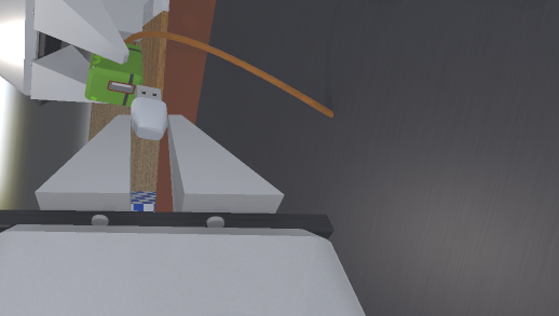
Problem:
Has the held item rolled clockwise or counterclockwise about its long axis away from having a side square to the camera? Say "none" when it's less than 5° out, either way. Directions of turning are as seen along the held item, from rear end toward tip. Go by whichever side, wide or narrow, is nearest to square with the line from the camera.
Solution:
Clockwise
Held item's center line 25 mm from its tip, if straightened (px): (149, 125)
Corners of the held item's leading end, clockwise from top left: (136, 84), (160, 88), (158, 95), (134, 91)
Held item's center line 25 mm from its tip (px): (149, 125)
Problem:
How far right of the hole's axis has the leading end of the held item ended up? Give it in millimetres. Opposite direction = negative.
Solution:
13
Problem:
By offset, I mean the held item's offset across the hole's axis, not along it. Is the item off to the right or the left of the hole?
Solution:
It's off to the right.
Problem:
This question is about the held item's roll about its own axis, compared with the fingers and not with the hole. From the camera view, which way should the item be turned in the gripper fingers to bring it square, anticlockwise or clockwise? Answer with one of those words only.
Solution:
anticlockwise
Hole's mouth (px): (121, 87)
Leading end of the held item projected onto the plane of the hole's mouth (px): (147, 86)
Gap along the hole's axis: 3 mm
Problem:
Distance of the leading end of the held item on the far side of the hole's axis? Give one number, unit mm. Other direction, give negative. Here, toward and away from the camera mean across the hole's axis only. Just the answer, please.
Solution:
-1
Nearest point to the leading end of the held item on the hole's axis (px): (121, 91)
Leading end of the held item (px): (147, 90)
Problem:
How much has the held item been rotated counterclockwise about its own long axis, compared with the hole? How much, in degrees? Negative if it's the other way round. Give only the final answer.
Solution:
0
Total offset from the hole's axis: 13 mm
